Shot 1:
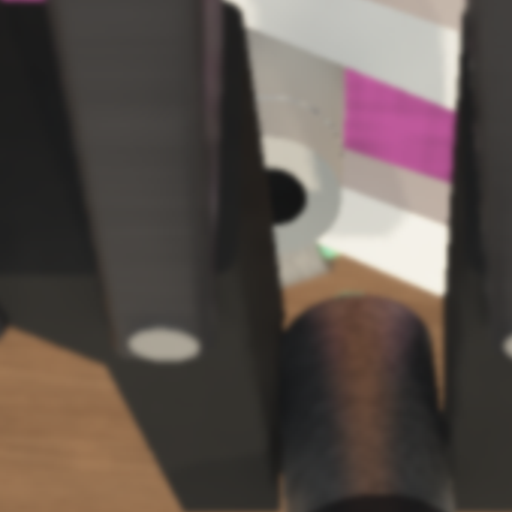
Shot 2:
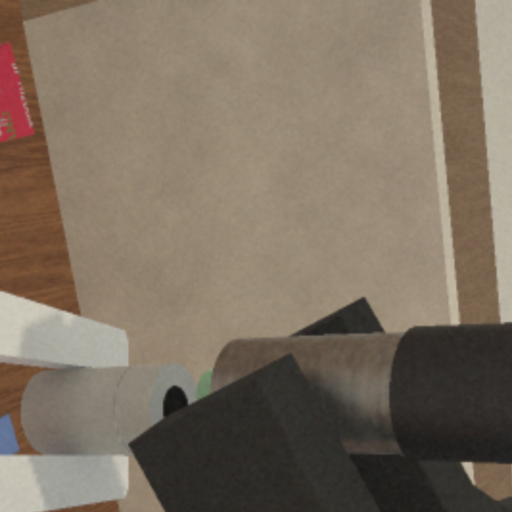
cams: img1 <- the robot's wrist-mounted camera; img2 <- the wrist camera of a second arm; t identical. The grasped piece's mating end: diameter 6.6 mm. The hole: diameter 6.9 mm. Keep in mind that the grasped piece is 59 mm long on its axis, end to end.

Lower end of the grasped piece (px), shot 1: [352, 317]
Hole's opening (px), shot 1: [270, 197]
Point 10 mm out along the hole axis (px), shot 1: [265, 267]
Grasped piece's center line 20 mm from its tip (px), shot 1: [366, 476]
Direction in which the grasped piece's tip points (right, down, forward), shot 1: [-0.07, -0.79, 0.61]
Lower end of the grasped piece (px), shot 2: [210, 394]
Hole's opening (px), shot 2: [176, 409]
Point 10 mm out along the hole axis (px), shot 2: [236, 407]
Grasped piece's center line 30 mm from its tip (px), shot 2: [425, 393]
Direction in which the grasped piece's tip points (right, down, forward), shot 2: [-0.84, -0.03, 0.54]
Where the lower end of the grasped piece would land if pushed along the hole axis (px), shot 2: [139, 396]
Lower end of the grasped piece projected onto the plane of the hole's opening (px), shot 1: [354, 237]
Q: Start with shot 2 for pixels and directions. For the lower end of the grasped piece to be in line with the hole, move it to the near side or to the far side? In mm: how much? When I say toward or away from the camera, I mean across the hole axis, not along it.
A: Far side, 9.0 mm
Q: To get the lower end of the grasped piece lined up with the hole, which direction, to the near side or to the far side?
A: Far side
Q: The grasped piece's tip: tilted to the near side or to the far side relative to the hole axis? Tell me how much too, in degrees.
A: Far side, 4°
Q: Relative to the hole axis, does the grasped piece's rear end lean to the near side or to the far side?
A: Near side
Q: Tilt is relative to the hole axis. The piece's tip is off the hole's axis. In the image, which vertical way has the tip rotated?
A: Up
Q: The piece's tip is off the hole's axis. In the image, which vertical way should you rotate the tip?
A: Down
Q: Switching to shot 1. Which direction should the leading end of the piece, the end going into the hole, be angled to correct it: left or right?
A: right
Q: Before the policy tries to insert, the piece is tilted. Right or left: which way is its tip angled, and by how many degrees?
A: Left, 4 degrees
